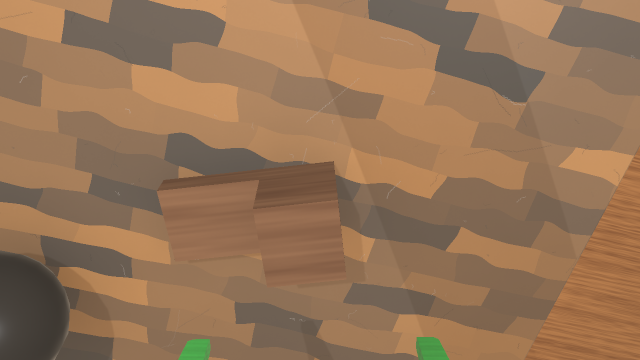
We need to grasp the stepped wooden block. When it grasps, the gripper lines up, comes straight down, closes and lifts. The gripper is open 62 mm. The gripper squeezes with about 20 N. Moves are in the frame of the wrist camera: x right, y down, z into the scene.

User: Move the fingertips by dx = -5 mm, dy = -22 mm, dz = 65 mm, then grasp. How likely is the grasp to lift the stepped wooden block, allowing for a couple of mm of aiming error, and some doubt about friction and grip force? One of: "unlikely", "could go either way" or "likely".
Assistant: likely

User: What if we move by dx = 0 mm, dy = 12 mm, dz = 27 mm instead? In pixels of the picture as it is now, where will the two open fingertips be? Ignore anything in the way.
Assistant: [226, 353] and [402, 351]

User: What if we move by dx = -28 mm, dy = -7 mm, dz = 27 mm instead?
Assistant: [148, 299] and [323, 298]

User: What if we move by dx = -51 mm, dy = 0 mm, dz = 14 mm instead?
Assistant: [64, 329] and [253, 328]

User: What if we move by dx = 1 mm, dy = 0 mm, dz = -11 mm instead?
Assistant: [206, 356] and [427, 353]

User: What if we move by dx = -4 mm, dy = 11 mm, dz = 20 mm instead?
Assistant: [210, 356] and [393, 354]

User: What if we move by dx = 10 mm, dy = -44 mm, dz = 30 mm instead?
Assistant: [255, 194] and [428, 193]
